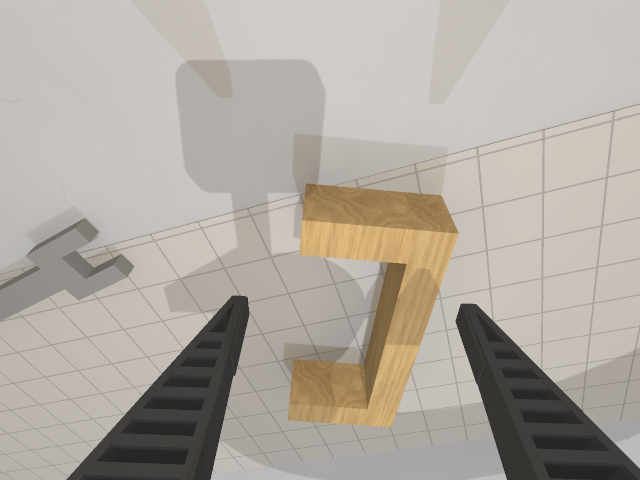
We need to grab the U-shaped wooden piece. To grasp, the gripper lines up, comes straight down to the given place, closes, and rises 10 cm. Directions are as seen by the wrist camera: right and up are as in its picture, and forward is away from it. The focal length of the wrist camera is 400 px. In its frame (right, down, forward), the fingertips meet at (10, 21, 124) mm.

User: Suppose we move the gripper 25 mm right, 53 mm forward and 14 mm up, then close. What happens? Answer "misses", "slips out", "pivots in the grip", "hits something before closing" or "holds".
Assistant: holds

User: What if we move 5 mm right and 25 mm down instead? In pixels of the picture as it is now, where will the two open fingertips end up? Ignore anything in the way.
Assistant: (264, 385) and (474, 392)

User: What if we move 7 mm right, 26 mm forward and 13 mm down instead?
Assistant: (278, 329) and (452, 335)

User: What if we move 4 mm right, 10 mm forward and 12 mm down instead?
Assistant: (265, 335) and (459, 342)
